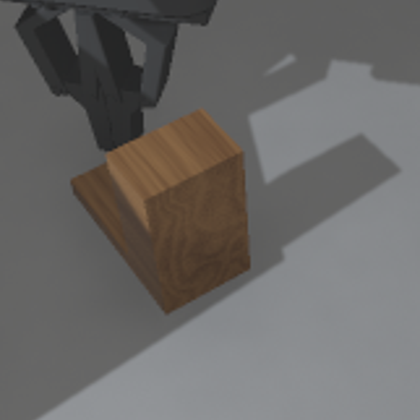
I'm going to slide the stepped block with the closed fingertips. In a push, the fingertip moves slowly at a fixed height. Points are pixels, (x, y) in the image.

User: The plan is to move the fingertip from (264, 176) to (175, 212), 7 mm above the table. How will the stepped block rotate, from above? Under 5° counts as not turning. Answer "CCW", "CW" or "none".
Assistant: CCW
